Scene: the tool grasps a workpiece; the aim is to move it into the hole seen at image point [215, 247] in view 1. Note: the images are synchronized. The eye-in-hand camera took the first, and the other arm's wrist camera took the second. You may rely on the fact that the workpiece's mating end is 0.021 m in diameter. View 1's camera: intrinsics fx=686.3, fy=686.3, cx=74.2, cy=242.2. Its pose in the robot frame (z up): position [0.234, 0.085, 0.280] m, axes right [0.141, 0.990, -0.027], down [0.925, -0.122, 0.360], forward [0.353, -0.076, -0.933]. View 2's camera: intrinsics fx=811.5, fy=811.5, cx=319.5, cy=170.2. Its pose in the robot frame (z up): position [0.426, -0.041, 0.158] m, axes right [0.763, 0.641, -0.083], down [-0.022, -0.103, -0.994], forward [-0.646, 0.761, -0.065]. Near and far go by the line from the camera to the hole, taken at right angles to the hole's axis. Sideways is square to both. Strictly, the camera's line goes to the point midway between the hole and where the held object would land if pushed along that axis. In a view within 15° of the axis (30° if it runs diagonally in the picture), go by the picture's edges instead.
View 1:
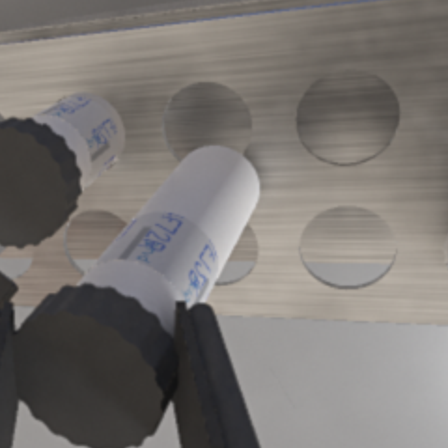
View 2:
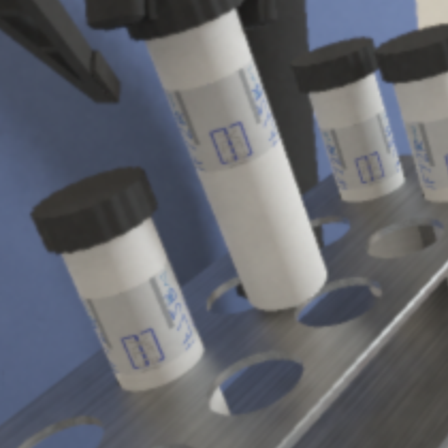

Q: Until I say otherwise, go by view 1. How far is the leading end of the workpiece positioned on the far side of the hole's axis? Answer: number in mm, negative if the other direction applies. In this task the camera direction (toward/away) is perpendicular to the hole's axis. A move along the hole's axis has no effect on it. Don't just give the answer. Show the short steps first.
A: View 1: tip at (217, 184), hole at (215, 247)
View 2: tip at (288, 287), hole at (338, 301)
Let g be the gap along the axis, d the offset away from view 1's camera, and s the offset to the right in view 1
s ≈ -6.6 mm
In view 1 it looks -14.4 mm out along the axis: 0.43 g + 0.9 d + 0.04 s = -14.4
In view 2 it looks 7.3 mm out along the axis: 0.89 g - 0.44 d + 0.13 s = 7.3
Solving: g = 1.1 mm, d = -16.2 mm
Answer: -16.2

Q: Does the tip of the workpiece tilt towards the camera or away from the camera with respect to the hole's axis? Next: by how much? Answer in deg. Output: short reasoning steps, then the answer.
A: If it were straight, the workpiece would be seen about 20° from end-on
It's seen about 26° from end-on
Its rear end leans 26 - 20 = 6° away from the camera, so its tip points towards the camera
Answer: 6° towards

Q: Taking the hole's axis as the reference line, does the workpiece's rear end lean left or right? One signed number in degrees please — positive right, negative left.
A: -2
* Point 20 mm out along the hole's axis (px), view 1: (199, 280)
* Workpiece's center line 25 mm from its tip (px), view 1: (188, 227)
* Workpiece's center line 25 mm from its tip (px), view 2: (257, 204)
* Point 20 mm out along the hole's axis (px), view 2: (313, 228)
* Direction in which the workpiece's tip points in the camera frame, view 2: [0.29, 0.87, 0.41]
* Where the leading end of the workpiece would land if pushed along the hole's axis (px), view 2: (289, 291)
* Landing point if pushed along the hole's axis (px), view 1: (218, 183)

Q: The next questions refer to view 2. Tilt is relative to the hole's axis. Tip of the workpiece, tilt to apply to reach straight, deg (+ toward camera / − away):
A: 6°

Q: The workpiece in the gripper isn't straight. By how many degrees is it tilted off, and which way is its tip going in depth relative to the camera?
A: 6°, tip away from the camera
